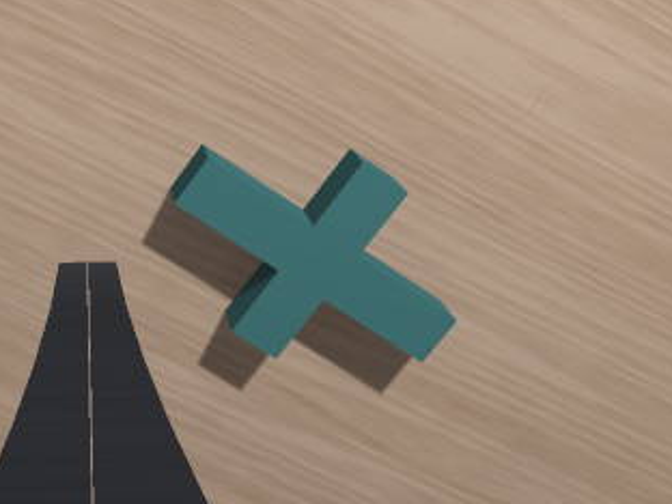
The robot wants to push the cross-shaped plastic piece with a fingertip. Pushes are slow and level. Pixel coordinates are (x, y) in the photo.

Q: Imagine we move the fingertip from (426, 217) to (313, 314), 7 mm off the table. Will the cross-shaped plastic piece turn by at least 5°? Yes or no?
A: Yes
